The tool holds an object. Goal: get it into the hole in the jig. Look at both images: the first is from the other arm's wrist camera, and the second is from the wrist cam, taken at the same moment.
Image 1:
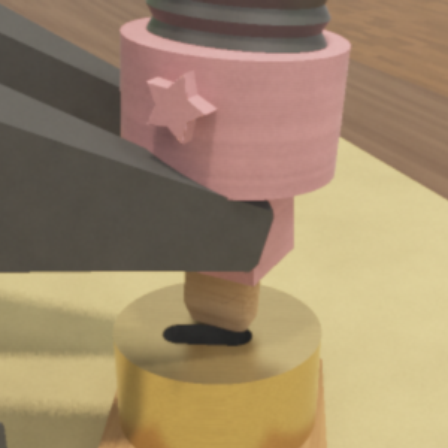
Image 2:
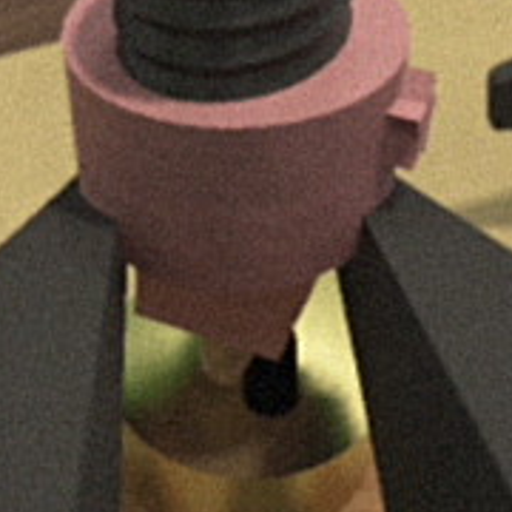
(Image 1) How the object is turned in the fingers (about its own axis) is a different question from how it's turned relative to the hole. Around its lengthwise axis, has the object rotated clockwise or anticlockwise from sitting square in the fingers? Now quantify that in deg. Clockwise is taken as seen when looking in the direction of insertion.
Clockwise, 26.0°
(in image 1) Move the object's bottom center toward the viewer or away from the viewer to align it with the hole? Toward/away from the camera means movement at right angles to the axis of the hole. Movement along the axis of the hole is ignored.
Toward
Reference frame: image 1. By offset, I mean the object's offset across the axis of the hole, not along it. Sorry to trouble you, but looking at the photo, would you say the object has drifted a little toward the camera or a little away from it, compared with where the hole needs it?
away
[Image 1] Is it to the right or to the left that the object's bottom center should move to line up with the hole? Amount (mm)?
Left, 3 mm
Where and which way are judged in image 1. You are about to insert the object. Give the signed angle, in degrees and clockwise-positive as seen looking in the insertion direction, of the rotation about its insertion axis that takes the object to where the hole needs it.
-21.5°
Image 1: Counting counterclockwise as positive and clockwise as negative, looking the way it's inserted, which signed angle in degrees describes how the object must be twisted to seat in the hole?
21.5°
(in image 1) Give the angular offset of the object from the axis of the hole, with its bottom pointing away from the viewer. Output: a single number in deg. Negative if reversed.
-1.2
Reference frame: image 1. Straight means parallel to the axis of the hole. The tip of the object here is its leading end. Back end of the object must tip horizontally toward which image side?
Left
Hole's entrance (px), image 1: [207, 334]
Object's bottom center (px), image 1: [219, 320]
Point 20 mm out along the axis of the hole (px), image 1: [206, 246]
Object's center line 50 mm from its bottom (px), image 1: [233, 81]
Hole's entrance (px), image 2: [270, 366]
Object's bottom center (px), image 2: [236, 352]
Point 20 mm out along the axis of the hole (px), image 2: [278, 279]
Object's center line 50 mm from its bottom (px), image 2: [236, 80]
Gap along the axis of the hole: 0 mm
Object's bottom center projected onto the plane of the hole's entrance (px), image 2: [236, 354]
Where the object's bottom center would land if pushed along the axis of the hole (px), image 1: [219, 322]
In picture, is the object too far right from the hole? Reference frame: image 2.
No
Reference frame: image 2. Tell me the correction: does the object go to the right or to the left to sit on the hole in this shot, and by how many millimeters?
To the right, 5 millimeters
